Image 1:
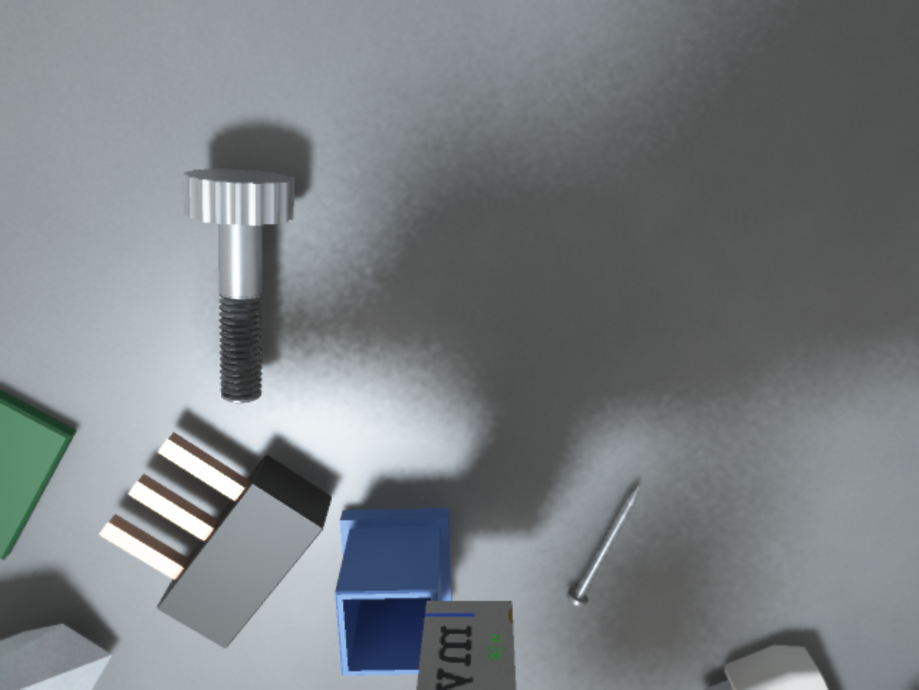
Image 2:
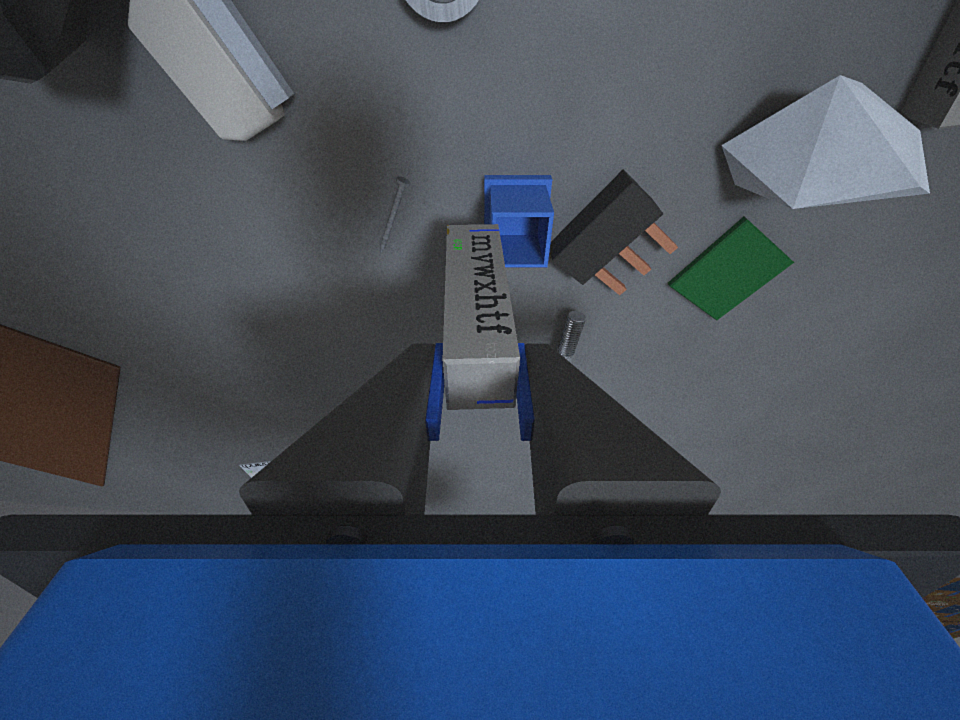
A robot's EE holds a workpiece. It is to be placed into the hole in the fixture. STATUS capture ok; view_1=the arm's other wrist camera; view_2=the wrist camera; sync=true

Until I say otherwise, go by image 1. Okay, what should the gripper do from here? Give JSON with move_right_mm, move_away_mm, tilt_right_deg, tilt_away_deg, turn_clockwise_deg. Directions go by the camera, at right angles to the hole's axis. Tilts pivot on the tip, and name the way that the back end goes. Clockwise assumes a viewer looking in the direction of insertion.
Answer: {"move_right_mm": -15.5, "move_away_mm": 2.1, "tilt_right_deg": 2, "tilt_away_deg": 0, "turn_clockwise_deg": 0}
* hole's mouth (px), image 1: [388, 634]
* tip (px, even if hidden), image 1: [470, 633]
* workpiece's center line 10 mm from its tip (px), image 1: [468, 671]
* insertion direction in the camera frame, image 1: [-0.01, -0.32, 0.95]
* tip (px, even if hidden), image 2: [472, 246]
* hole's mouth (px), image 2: [520, 241]
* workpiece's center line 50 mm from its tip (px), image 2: [479, 349]
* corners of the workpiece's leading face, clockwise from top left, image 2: [449, 226], [495, 225], [494, 265], [451, 266]
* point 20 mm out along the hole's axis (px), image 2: [525, 274]
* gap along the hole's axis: 1.4 mm
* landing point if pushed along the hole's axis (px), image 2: [472, 244]
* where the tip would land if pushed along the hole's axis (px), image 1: [469, 628]

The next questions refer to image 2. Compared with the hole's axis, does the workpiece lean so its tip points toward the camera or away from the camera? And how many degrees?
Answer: 0 deg

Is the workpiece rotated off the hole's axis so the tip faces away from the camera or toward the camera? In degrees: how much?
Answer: 0 deg

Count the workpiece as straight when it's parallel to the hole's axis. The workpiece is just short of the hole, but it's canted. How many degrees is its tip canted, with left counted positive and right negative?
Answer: +2°
